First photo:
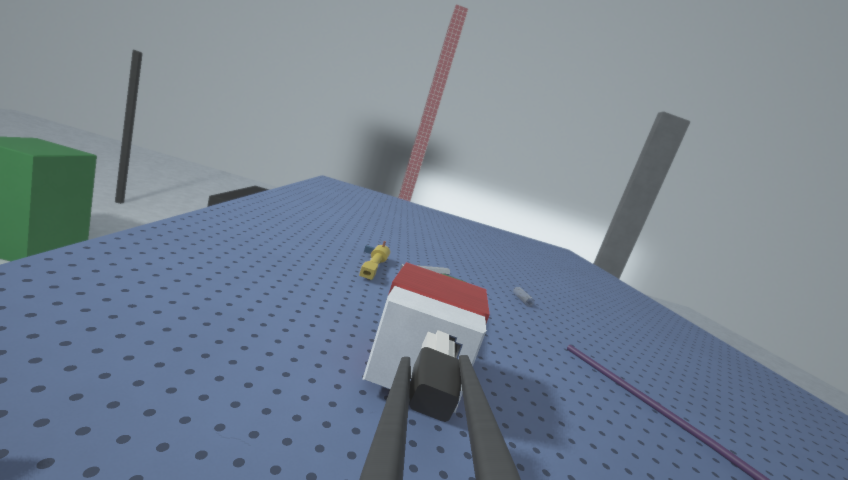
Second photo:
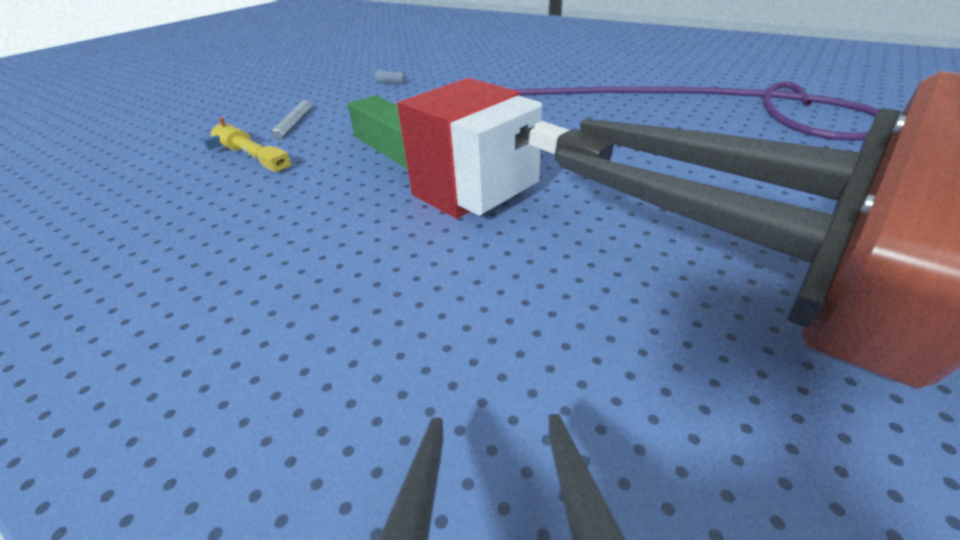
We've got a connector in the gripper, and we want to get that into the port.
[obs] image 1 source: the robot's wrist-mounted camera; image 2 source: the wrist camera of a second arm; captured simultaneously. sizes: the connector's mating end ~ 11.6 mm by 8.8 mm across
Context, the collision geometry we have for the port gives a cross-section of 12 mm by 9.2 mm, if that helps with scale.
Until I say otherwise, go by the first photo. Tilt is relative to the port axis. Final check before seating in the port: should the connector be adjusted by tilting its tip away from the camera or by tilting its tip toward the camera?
It should be adjusted by tilting its tip 4° away from the camera.
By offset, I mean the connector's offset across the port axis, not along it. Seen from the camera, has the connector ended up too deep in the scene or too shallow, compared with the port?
Too shallow
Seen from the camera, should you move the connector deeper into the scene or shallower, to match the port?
Deeper
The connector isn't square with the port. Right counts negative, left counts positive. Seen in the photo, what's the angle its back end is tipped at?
-3°
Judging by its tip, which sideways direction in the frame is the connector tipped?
Left
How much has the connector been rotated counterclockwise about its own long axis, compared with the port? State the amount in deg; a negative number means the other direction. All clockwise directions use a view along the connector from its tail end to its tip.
-5
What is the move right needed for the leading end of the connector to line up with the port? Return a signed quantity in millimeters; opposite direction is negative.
+3.5
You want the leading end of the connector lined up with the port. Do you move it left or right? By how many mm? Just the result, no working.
3.5 mm right
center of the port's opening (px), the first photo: [445, 347]
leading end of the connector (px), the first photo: [438, 342]
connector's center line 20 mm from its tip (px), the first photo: [436, 373]
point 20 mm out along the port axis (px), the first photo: [442, 371]
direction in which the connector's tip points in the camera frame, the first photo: [0.08, -0.26, 0.96]
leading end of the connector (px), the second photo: [537, 133]
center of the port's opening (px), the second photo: [523, 138]
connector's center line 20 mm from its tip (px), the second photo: [573, 147]
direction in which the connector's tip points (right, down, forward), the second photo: [-0.75, -0.44, 0.50]
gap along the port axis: 12.2 mm
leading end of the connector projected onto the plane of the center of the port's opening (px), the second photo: [517, 127]
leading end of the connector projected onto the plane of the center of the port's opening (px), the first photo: [440, 330]
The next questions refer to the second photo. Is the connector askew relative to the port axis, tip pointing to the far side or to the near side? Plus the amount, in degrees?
5° to the near side
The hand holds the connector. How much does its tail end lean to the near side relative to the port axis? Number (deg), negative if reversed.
-5
